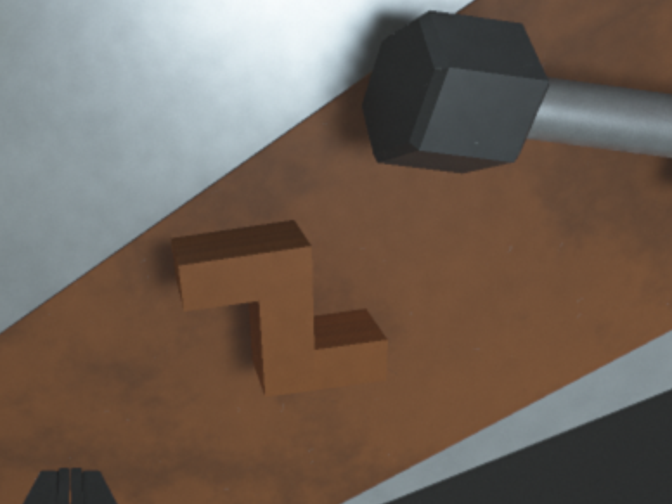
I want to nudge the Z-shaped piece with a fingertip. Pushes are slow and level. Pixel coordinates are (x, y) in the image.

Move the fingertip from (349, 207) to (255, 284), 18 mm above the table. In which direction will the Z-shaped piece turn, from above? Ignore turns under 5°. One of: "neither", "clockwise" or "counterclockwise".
counterclockwise
